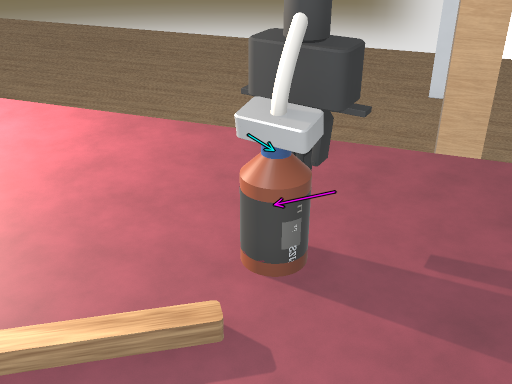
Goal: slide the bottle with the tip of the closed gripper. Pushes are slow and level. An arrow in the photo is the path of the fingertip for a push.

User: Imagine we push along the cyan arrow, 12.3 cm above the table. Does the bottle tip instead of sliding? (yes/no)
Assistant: yes
